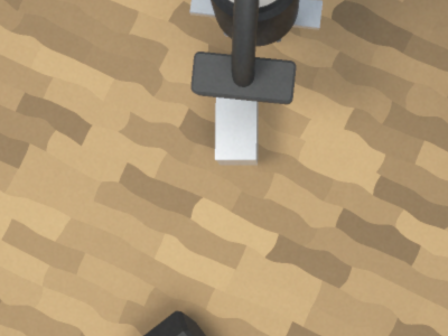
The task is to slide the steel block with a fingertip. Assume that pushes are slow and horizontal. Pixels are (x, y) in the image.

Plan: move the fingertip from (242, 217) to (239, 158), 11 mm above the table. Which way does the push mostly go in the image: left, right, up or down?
up

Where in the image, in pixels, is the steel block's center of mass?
(237, 117)

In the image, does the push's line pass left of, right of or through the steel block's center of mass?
Through it

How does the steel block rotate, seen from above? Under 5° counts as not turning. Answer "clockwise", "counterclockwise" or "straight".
straight
